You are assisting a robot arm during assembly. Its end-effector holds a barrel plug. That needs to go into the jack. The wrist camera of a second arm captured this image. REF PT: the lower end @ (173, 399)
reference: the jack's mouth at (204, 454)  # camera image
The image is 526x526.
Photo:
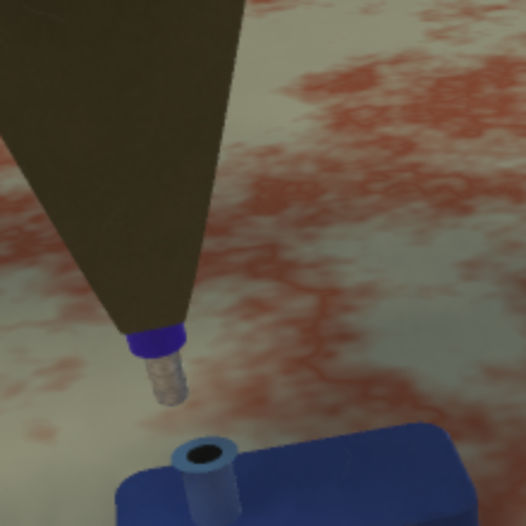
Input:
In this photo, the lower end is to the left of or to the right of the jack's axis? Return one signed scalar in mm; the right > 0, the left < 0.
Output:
-3

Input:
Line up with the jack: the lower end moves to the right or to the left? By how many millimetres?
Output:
3 mm right

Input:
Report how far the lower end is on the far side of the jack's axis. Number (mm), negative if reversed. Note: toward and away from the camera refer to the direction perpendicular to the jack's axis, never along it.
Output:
1

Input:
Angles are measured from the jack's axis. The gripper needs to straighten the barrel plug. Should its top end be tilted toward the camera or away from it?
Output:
away

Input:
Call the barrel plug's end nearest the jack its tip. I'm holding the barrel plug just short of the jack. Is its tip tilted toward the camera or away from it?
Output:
Away from the camera.

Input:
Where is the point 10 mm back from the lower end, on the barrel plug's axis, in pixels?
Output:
(159, 347)

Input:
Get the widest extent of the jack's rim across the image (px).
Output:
37

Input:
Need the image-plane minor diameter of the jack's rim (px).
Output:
18

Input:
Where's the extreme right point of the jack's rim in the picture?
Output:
(222, 450)

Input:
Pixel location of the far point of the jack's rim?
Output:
(202, 445)

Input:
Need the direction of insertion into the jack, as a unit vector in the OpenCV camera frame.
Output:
[0.06, 0.82, 0.56]

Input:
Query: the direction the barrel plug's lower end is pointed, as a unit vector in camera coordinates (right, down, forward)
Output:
[0.07, 0.75, 0.66]

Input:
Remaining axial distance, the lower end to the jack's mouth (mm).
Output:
11 mm

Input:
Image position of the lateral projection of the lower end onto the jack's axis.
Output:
(193, 398)

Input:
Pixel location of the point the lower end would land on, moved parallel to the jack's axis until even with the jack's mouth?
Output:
(185, 454)

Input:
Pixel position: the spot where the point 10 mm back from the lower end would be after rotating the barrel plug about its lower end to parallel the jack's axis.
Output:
(161, 343)
